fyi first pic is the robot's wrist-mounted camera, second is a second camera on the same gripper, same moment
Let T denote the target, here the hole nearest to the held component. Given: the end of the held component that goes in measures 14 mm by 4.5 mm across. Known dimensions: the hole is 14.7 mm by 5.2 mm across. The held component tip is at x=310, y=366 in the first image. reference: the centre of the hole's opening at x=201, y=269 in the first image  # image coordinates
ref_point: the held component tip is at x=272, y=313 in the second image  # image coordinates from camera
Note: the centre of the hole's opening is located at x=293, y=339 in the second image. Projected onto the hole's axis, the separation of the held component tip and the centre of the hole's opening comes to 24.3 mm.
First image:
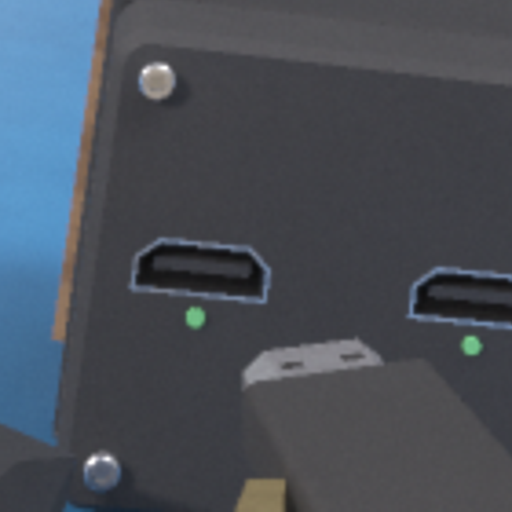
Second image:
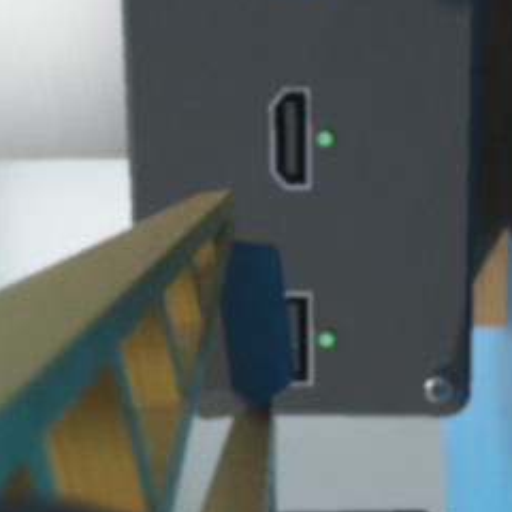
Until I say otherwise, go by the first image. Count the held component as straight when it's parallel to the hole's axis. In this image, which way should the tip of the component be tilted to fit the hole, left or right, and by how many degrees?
Right, 11 degrees

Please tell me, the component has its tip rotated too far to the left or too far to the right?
Too far to the left.

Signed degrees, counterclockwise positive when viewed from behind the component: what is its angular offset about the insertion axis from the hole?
+8

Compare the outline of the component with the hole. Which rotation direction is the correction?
Clockwise

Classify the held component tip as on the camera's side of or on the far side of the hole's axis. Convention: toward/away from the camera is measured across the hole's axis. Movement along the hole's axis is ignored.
far side

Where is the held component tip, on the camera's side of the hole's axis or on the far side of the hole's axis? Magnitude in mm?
far side, 2.2 mm

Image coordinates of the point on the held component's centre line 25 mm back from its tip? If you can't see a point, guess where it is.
x=394, y=486

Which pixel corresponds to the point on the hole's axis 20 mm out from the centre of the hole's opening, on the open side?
x=207, y=345

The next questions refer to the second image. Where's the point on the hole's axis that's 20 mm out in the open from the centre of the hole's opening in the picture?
x=281, y=373

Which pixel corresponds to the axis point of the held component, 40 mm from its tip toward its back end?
x=215, y=329

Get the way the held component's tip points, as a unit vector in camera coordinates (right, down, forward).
[0.13, -0.04, 0.99]

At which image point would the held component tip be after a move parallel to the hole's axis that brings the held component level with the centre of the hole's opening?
x=288, y=278

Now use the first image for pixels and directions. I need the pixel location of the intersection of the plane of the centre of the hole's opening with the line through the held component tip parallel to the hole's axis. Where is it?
x=289, y=272

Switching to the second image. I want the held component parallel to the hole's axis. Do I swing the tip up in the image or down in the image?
up

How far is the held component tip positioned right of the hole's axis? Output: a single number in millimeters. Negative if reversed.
-0.8

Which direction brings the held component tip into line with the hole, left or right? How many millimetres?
right, 0.8 mm
